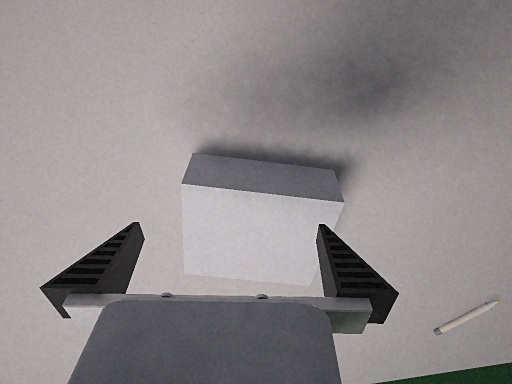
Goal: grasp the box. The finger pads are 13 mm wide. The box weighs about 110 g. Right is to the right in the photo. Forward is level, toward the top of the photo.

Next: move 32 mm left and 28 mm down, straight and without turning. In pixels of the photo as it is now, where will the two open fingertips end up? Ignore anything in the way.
(103, 197) and (255, 198)

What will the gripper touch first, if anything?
Nothing
